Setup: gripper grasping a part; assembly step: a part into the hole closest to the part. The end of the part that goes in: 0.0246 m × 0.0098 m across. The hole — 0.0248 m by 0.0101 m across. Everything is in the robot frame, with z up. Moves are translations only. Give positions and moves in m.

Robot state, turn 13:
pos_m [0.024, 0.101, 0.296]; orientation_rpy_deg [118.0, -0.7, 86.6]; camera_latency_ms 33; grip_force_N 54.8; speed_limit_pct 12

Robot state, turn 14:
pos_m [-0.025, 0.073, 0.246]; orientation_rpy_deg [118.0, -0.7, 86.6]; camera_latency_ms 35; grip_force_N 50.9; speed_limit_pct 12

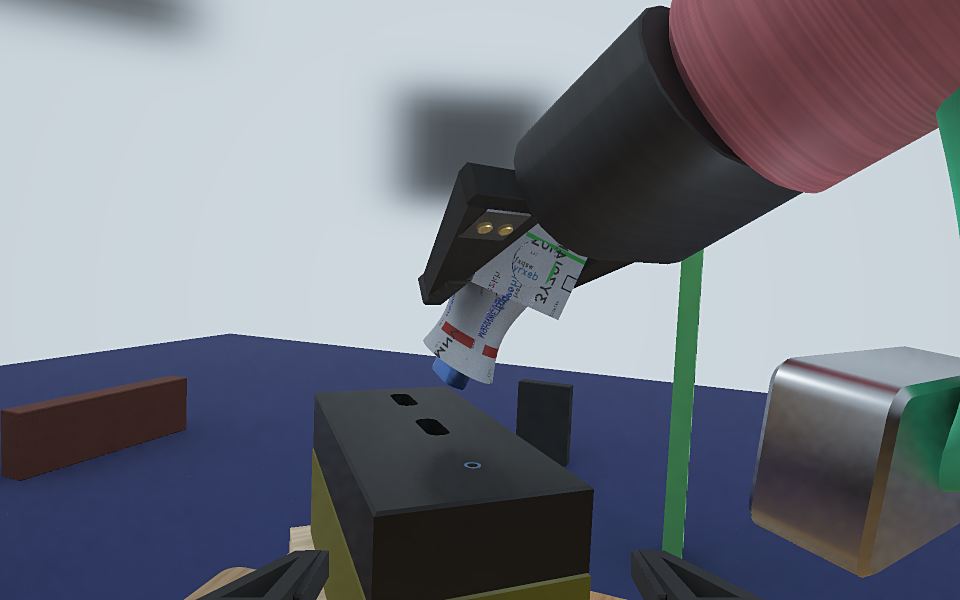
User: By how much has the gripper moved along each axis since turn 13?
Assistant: [-0.049, -0.028, -0.050]

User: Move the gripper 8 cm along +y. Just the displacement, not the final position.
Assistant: [0.000, 0.080, 0.000]
